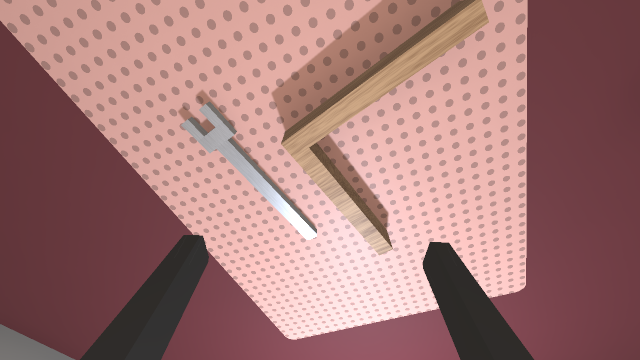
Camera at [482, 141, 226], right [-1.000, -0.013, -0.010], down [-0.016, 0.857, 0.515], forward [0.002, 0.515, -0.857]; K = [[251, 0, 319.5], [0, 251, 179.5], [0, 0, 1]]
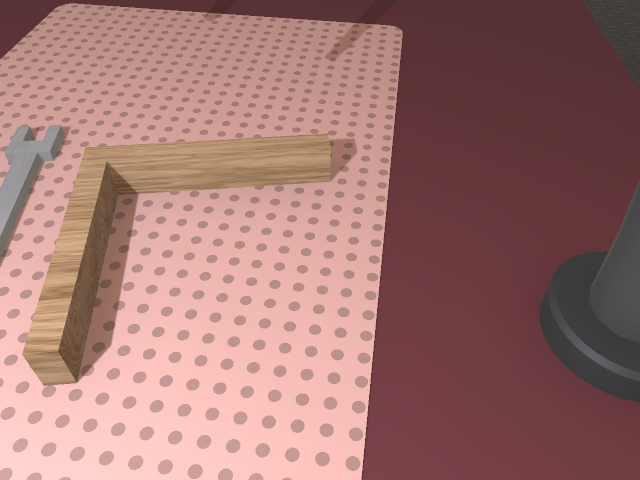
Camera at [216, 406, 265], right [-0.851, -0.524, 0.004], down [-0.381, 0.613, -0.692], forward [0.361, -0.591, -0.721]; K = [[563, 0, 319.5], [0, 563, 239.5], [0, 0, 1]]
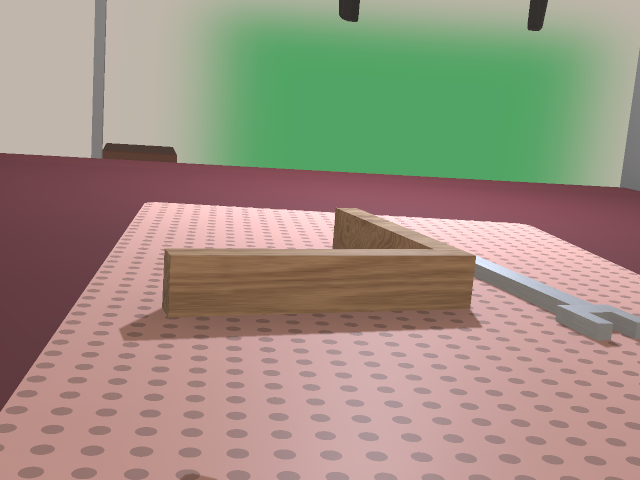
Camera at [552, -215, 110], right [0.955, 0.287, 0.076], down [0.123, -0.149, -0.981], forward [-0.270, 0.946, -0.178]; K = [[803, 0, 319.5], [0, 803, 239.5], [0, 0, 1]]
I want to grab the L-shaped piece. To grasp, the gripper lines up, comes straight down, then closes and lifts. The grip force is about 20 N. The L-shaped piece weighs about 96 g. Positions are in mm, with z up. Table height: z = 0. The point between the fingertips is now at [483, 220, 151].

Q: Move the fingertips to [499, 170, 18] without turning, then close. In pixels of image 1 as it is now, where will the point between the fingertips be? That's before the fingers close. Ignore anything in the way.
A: [299, 72]

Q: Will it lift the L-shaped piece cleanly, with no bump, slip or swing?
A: No.

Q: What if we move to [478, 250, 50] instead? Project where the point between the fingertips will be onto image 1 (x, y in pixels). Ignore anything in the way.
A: [325, 183]

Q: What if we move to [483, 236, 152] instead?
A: [316, 276]

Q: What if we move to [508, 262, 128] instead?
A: [274, 271]

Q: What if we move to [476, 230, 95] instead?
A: [330, 194]

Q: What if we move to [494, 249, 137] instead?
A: [295, 269]

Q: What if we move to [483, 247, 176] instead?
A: [314, 349]

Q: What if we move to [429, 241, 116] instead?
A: [409, 231]
